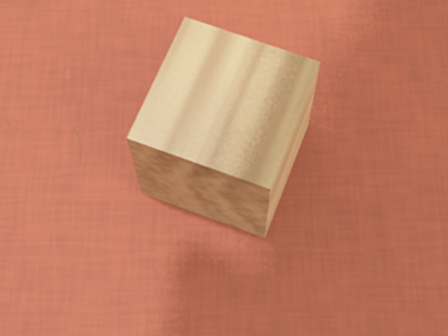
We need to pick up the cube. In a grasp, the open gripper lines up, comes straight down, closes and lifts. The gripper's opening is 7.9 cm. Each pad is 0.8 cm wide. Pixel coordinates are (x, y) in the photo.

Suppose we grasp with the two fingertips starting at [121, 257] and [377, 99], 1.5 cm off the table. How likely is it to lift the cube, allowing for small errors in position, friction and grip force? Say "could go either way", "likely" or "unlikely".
could go either way
